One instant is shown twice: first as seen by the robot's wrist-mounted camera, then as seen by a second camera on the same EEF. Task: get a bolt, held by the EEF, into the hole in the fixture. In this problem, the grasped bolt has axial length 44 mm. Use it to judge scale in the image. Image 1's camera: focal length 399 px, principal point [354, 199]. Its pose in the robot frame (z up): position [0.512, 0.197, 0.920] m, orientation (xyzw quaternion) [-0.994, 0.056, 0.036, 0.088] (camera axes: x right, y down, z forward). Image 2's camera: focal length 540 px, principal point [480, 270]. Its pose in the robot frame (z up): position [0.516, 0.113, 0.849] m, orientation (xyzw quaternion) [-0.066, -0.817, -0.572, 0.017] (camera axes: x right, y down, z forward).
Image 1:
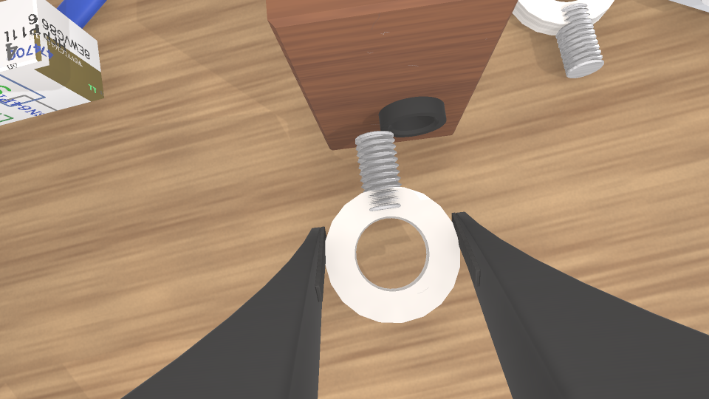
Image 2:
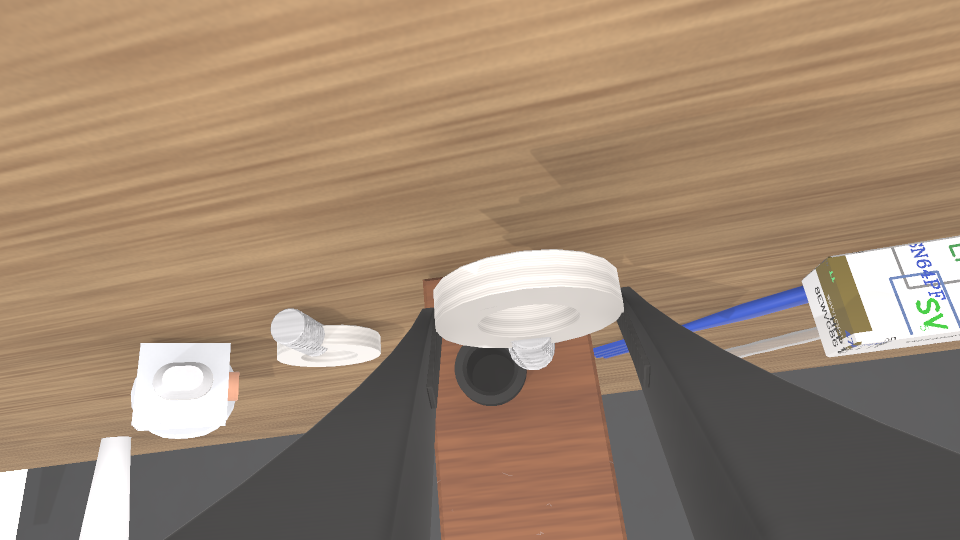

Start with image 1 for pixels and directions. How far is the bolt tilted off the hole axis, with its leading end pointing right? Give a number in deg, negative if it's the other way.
-1
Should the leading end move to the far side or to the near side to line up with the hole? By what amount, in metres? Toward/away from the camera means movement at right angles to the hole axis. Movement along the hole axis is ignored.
near side, 0.0023 m
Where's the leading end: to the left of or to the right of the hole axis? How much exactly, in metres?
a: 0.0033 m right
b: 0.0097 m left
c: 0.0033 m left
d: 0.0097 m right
b
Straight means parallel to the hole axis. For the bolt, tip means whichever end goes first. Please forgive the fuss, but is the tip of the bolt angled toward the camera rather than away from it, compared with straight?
Yes
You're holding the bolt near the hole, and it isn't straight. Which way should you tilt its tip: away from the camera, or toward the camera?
away
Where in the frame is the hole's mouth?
[413, 125]
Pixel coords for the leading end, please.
[374, 136]
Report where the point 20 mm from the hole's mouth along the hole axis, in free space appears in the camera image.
[424, 208]
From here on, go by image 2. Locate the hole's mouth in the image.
[490, 367]
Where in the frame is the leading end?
[532, 348]
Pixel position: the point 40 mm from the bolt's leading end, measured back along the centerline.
[523, 280]
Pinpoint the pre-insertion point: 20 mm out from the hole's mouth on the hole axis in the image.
[482, 348]
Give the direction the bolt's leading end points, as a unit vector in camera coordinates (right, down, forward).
[0.12, 0.39, 0.91]
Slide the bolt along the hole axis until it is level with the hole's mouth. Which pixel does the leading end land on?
[532, 348]
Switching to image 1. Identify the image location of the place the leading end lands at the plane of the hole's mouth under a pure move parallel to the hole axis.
[373, 135]
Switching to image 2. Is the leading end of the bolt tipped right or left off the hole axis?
right
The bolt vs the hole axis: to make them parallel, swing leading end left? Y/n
yes
